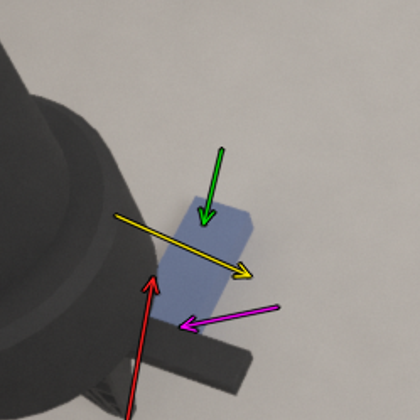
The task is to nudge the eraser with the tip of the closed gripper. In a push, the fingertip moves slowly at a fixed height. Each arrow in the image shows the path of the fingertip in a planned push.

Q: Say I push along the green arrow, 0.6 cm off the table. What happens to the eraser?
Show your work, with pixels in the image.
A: The push goes from (221, 149) to (203, 223).
In the image, it goes mostly down.
The center of mass is at (193, 273).
The push's line passes through the center of mass.
Pushing down, through the center of mass, slides it with almost no turn.
Answer: It slides along with almost no turn.
